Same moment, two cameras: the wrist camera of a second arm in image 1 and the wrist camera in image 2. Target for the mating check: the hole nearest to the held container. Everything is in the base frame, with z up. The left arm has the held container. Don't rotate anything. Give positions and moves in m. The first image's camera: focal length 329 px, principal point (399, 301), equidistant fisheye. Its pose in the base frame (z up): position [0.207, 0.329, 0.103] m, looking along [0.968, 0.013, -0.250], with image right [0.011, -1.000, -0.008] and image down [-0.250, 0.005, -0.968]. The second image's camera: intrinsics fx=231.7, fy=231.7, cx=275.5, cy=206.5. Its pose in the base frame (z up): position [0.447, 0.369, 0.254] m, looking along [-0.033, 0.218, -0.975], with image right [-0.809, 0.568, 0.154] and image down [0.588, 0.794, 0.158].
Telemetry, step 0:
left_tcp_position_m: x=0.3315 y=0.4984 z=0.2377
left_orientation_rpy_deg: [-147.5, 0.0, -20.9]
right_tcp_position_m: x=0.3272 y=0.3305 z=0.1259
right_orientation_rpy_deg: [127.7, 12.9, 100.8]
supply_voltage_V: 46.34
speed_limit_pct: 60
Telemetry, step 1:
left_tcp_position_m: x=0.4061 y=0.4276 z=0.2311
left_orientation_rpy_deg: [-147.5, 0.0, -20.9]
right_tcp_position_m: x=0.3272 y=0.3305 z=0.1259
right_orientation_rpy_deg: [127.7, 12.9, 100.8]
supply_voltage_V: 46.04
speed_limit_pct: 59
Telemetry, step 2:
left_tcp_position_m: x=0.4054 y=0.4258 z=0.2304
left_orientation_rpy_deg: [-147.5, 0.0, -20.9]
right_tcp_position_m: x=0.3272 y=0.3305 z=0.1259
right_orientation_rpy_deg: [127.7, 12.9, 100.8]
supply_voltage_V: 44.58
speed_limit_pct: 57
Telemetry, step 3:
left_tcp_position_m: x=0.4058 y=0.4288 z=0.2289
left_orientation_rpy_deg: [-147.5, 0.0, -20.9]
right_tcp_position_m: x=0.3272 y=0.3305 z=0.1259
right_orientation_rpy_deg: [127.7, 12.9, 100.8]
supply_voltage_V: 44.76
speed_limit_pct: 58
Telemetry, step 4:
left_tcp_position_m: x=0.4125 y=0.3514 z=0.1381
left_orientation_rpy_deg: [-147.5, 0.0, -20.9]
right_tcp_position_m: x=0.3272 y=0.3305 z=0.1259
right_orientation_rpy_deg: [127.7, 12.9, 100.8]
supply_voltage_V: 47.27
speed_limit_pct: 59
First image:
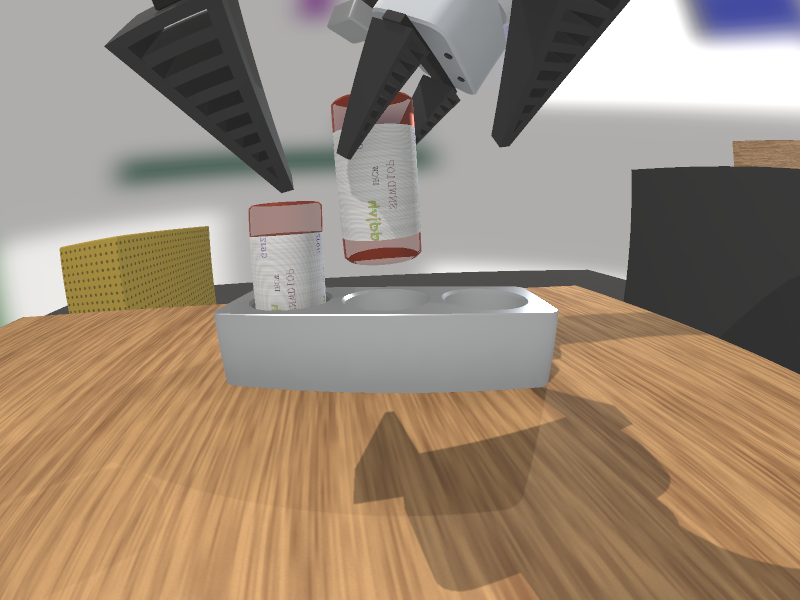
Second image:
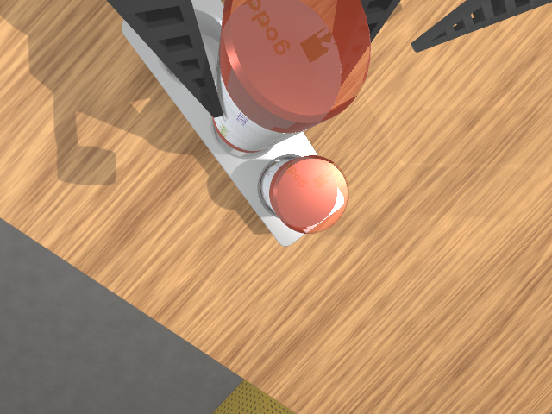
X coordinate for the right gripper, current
0.3272
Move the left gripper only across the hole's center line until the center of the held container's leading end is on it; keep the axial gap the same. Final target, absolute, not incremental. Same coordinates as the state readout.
x=0.4120 y=0.3498 z=0.1381
